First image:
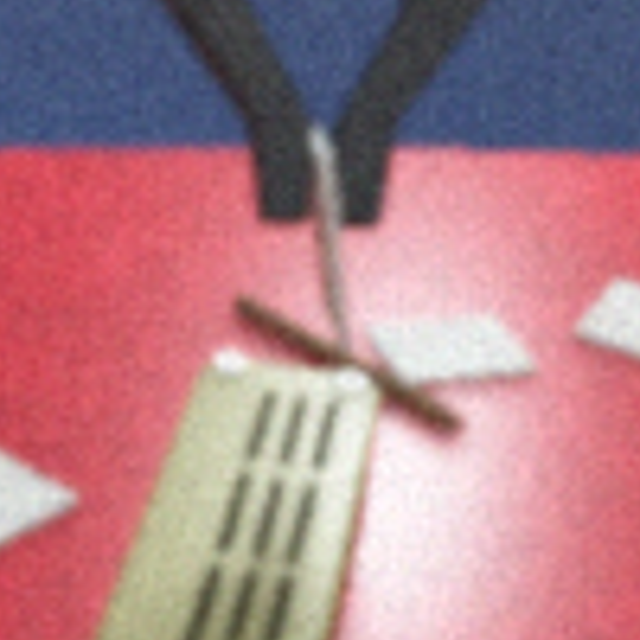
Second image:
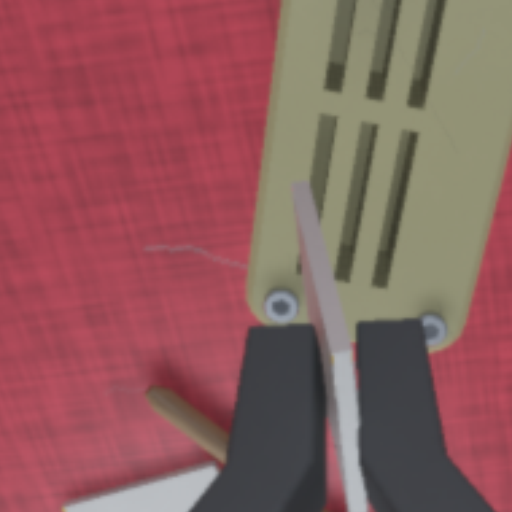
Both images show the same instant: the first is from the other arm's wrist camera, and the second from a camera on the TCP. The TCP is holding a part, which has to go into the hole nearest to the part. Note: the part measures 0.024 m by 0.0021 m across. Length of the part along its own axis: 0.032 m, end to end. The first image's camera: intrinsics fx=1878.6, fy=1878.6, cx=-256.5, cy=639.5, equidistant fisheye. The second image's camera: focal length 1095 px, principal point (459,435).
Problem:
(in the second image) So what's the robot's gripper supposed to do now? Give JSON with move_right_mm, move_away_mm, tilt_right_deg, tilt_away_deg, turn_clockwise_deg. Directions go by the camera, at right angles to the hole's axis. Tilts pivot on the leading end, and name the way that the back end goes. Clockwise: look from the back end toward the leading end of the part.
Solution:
{"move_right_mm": -0.1, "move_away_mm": 0.1, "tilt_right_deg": -11, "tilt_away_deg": -7, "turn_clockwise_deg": 14}
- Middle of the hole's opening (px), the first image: (325,434)
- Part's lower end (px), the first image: (336,327)
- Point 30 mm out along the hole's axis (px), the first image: (342,277)
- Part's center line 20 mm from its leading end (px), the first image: (324,210)
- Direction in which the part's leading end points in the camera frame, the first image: [0.21, 0.87, 0.44]
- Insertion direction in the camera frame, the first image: [0.07, 0.79, 0.61]
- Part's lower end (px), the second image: (309,264)
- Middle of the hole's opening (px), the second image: (315,198)
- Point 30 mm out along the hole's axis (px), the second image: (305,300)
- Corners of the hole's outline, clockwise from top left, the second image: (319,113), (337,116), (311,276), (295,273)
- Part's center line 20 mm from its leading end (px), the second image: (334,367)
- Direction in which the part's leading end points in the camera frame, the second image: [-0.23, -0.68, 0.69]
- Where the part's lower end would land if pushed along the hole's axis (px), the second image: (316,197)
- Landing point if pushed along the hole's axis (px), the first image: (324,435)
